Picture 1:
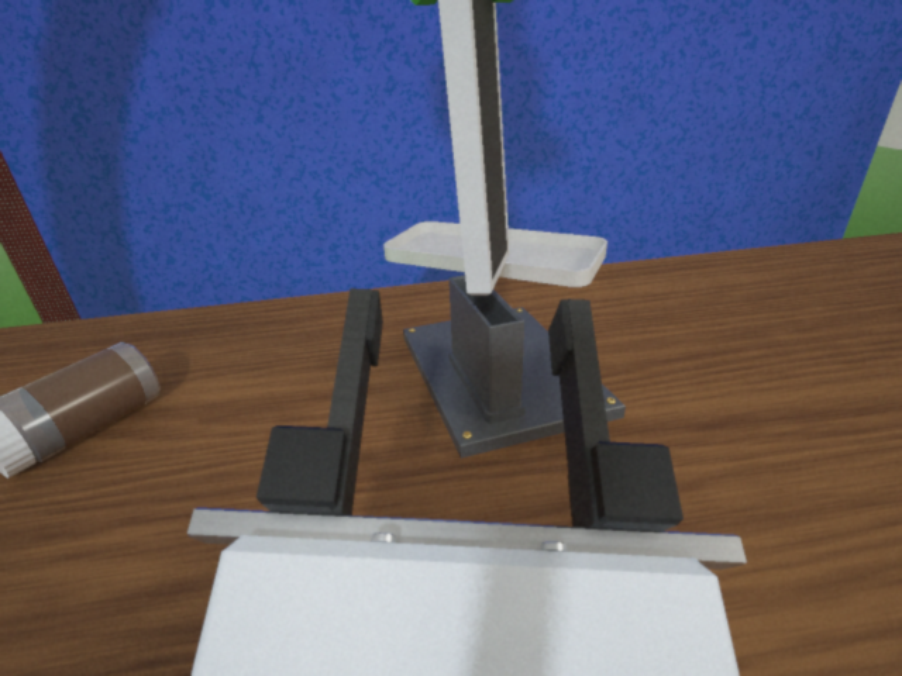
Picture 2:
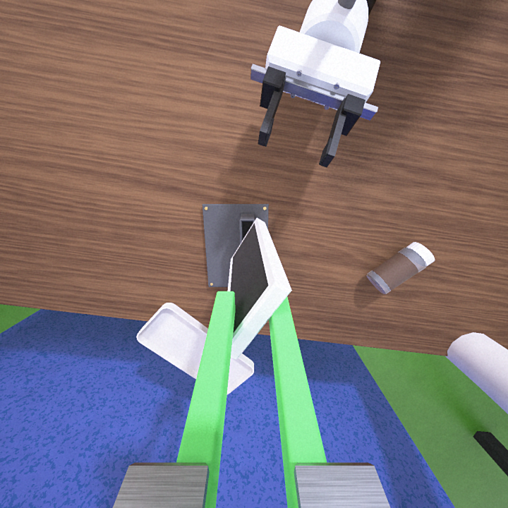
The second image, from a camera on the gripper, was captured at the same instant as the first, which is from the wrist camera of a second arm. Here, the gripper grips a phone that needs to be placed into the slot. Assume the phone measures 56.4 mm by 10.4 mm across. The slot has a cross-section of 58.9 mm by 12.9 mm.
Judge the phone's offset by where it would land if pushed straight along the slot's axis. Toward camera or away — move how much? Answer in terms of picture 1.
10 mm away from the camera.

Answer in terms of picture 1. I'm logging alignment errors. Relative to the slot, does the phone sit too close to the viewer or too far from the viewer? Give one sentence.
It sits too close to the viewer.

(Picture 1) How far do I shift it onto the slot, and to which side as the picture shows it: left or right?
4 mm to the left

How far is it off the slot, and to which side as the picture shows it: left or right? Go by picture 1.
4 mm to the right

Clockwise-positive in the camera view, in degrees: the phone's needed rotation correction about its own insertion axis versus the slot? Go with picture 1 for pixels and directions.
-31.4°

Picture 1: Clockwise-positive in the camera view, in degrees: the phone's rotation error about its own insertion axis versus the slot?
31.4°

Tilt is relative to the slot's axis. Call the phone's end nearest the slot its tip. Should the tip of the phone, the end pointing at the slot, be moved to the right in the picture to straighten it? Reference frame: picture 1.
No

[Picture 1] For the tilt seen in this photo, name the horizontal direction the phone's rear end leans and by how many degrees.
Left, 4.0°

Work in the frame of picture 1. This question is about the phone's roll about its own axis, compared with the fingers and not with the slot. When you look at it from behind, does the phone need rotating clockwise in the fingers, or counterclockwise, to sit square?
counterclockwise

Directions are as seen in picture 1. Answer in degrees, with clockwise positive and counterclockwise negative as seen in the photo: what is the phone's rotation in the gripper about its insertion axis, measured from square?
+31.5°

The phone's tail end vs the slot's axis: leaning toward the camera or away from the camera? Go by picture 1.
Away

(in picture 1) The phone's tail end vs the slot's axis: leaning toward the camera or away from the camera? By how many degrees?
Away, 4.0°
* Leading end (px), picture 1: (490, 274)
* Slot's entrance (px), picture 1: (483, 296)
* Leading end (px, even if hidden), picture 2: (247, 241)
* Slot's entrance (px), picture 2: (247, 246)
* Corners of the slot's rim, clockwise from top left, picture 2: (241, 221), (252, 221), (252, 268), (242, 268)
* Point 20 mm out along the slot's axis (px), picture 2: (247, 251)
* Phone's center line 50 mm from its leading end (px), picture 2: (248, 259)
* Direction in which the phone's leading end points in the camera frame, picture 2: [-0.05, -0.42, 0.91]
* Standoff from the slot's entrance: 16 mm
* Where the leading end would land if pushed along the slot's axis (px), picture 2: (247, 237)
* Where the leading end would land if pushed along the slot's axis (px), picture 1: (490, 305)

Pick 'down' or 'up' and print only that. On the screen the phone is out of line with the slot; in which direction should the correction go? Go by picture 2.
down
